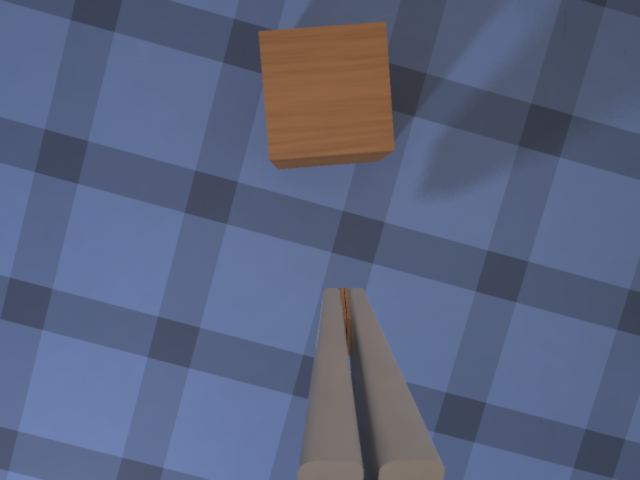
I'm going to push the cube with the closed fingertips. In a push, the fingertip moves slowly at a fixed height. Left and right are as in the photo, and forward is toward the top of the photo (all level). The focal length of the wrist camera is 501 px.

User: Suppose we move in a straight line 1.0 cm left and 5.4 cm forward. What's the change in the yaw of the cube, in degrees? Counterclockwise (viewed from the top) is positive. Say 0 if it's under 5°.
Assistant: -7

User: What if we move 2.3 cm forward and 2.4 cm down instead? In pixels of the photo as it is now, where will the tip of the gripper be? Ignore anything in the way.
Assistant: (339, 232)

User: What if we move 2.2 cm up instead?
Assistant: (348, 320)

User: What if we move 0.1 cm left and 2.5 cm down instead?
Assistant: (337, 292)
